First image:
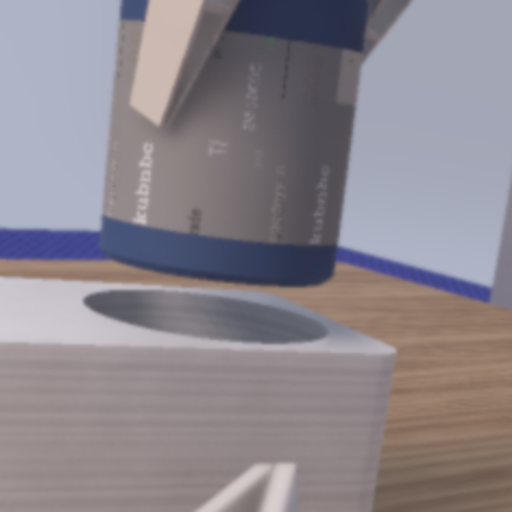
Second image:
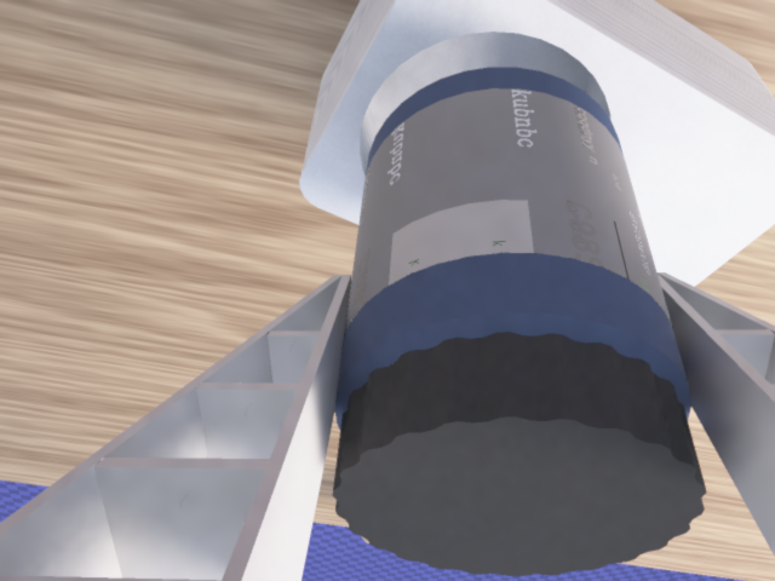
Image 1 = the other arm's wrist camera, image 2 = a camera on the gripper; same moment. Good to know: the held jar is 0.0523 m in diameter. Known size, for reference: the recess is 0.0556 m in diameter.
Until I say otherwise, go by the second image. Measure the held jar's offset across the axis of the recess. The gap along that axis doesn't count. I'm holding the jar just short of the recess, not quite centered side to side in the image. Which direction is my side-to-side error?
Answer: Rightward.

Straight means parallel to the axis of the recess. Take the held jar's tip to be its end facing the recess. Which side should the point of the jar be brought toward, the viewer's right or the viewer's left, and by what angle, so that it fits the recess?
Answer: The viewer's left, 2°

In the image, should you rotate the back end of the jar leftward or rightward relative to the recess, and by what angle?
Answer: Rightward, 2°

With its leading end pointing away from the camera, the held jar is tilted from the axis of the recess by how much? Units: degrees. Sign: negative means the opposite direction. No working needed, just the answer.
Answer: -2

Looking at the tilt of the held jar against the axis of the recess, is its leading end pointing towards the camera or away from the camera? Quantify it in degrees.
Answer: Towards, 2 degrees

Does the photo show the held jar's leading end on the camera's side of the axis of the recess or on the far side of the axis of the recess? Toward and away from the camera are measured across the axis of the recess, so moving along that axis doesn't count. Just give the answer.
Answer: Camera's side

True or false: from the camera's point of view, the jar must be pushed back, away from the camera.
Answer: True
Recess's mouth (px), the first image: (206, 315)
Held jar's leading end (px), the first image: (216, 268)
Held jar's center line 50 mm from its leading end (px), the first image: (242, 35)
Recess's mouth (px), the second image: (483, 151)
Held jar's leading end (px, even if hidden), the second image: (490, 175)
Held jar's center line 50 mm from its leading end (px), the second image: (503, 370)
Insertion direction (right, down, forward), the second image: [0.04, -0.72, 0.69]
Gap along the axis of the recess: 10.9 mm
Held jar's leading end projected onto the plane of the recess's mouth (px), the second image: (487, 145)
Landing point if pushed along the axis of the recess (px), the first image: (210, 316)

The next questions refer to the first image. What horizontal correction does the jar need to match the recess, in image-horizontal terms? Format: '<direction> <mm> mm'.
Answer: left 0.9 mm
